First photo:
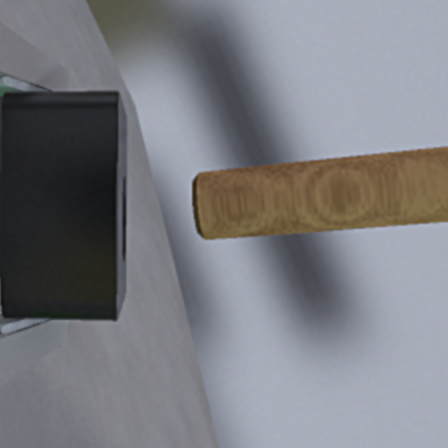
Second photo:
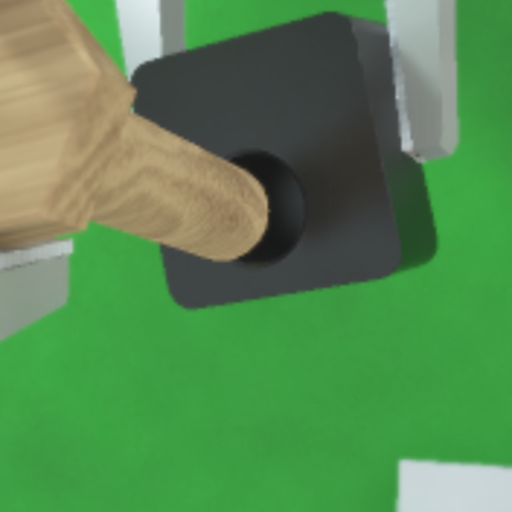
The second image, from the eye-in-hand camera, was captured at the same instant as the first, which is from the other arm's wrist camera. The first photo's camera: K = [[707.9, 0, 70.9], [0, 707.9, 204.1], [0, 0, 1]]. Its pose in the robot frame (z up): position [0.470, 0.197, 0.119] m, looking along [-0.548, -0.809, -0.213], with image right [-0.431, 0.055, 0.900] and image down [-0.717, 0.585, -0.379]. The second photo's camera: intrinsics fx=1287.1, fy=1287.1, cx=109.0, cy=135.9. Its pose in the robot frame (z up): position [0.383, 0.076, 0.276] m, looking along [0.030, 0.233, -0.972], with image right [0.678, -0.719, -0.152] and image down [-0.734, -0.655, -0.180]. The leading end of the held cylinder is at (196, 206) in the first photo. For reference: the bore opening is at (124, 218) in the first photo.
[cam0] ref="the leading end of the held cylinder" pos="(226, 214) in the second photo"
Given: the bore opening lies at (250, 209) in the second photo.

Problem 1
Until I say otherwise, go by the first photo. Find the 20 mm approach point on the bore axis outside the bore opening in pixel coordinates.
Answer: (238, 219)

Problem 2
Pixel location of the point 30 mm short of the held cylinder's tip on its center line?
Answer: (378, 190)

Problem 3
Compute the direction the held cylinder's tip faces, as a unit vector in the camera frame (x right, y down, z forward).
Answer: [-0.95, 0.09, 0.31]

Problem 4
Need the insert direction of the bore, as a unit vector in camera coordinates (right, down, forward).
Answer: [-0.99, -0.01, 0.12]

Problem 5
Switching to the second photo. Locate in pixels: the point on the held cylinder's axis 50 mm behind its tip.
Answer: (33, 134)

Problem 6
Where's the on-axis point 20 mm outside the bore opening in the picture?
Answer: (185, 218)

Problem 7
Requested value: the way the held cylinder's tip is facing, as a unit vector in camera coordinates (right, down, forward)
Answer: [0.44, 0.20, 0.87]

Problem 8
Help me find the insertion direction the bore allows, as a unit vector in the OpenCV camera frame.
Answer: [0.50, -0.01, 0.87]

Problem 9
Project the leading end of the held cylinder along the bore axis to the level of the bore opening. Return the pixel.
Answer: (265, 208)

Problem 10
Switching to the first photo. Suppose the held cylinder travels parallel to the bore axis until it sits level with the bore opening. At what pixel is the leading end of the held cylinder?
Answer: (124, 206)

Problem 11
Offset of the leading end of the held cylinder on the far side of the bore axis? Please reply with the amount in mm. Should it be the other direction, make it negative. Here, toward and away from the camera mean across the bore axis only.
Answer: 0.4

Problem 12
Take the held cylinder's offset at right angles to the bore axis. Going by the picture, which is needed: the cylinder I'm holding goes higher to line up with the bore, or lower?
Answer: lower

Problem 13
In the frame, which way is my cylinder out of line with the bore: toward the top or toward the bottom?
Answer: top

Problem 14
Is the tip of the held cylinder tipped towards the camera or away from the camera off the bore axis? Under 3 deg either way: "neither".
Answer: away

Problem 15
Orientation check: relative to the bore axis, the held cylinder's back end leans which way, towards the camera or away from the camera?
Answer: towards
